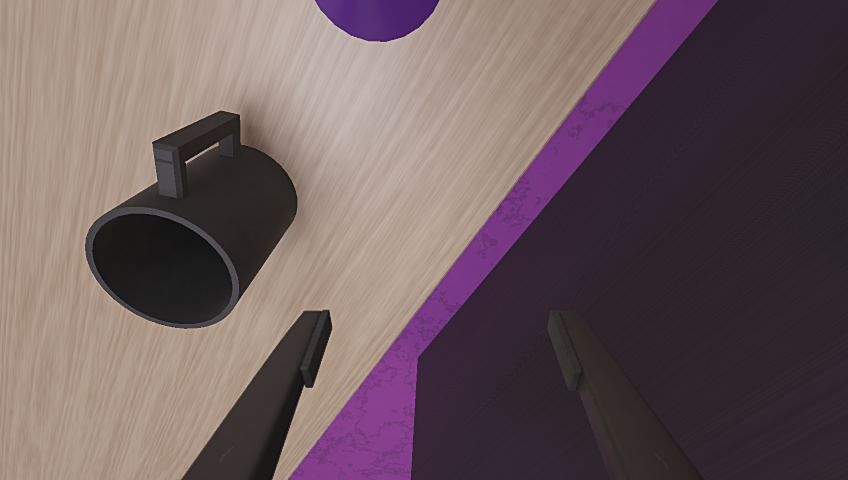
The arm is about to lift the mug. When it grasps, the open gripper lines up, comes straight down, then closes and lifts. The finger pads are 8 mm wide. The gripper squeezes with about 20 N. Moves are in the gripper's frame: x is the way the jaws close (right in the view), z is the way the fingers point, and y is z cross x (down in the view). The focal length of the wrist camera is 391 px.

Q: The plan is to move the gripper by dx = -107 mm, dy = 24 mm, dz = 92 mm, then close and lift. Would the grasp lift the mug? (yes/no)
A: yes
